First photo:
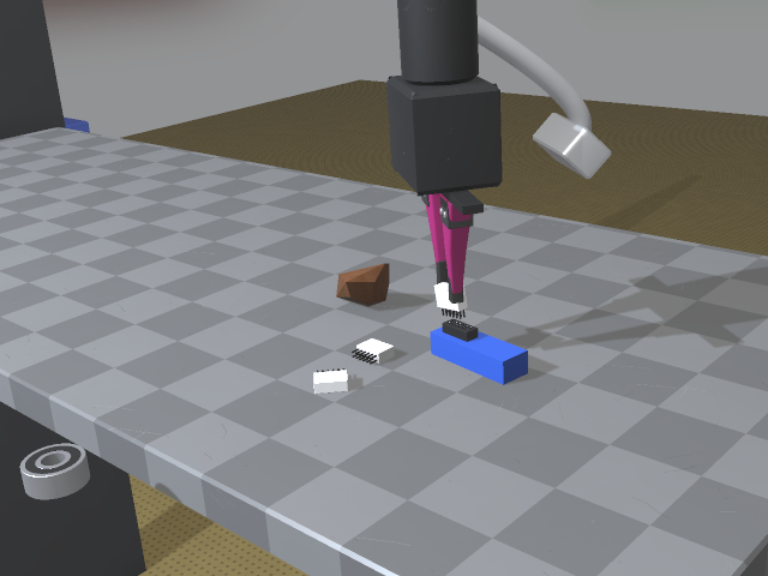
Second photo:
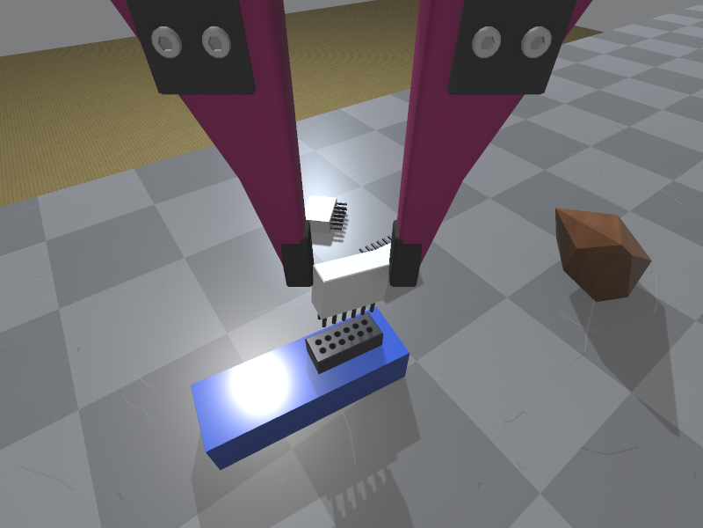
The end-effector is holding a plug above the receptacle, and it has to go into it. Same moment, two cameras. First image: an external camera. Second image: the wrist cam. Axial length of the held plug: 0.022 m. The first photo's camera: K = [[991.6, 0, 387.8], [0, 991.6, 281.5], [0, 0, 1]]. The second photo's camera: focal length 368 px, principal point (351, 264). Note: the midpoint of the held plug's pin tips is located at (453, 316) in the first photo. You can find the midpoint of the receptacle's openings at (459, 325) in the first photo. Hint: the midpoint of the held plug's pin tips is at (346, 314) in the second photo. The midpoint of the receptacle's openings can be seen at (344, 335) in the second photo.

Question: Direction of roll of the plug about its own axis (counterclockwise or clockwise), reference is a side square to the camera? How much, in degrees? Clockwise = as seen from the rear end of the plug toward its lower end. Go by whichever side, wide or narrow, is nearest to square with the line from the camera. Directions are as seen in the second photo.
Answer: 32 degrees counterclockwise
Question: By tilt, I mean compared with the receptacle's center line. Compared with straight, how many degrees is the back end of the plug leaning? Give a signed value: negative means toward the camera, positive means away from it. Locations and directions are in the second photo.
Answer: +5°
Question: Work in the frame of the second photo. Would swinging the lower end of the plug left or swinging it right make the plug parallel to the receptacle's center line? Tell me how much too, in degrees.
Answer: 6 degrees right
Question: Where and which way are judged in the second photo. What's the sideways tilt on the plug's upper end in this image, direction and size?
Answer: Right, 6°
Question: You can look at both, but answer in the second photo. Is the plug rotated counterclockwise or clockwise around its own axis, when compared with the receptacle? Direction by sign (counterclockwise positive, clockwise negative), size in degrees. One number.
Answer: -1
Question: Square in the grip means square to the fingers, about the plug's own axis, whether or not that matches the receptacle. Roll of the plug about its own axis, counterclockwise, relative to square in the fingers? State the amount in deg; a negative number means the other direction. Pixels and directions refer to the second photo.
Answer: 27
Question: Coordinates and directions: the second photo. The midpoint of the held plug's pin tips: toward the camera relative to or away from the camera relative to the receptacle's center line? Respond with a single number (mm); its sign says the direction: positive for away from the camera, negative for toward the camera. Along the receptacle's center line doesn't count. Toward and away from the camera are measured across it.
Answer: 3.7
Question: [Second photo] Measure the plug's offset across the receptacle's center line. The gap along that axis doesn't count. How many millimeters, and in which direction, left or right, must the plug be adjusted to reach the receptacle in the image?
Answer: 0.7 mm, left
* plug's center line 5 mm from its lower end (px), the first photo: (452, 309)
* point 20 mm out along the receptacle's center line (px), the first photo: (458, 297)
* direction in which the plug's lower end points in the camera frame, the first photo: [0.17, 0.95, 0.28]
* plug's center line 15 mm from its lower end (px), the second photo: (350, 281)
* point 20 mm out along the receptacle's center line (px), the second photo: (343, 297)
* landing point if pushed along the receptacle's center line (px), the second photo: (346, 326)
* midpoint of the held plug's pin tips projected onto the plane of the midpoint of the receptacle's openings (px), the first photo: (454, 325)
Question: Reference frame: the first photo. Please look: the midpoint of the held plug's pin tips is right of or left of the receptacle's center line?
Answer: left
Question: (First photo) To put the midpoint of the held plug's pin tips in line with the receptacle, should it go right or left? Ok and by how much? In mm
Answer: 3.8 mm right
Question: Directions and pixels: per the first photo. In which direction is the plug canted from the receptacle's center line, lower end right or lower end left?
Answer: right
